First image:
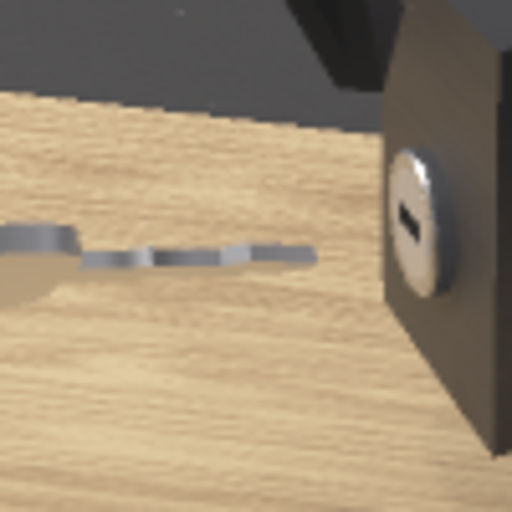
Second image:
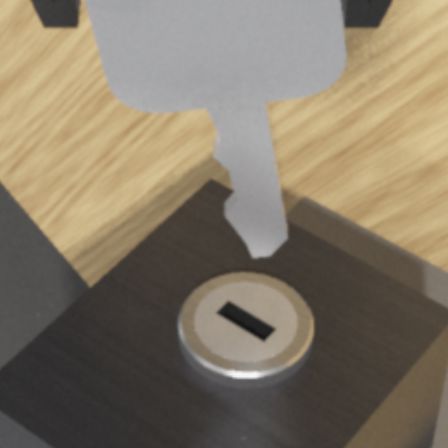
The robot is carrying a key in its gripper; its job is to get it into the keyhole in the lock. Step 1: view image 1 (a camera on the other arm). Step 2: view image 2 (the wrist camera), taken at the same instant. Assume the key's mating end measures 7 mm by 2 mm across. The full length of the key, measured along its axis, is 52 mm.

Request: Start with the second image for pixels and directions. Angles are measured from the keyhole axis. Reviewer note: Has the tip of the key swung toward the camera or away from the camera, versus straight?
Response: The tip has swung 5° away from the camera.
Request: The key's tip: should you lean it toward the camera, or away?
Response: toward
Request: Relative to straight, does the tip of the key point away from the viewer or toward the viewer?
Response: away
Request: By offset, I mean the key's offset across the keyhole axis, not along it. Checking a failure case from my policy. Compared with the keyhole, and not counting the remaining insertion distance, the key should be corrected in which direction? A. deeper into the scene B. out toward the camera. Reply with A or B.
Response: B
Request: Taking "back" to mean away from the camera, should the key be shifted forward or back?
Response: forward
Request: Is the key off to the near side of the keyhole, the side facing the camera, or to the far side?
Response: far
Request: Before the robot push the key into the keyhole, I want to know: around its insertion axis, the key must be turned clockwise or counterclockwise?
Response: Clockwise
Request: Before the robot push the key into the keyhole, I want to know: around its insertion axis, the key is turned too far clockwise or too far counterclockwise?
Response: Too far counterclockwise
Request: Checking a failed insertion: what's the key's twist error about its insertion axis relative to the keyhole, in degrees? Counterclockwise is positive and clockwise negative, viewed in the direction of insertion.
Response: 38°
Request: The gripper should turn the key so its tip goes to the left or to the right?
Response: So the tip goes to the left.
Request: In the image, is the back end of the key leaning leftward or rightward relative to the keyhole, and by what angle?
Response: Leftward, 8°
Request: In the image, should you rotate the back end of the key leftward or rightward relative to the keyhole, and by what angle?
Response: Rightward, 8°
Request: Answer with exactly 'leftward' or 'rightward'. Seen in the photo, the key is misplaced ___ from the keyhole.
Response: rightward
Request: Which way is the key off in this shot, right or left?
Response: It's off to the right.
